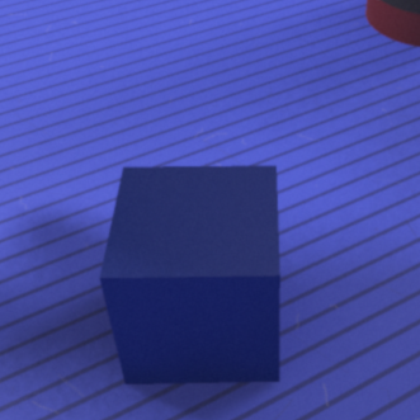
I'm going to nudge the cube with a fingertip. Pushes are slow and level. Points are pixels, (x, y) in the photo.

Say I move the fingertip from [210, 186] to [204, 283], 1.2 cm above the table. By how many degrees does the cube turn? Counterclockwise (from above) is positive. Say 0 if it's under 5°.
0
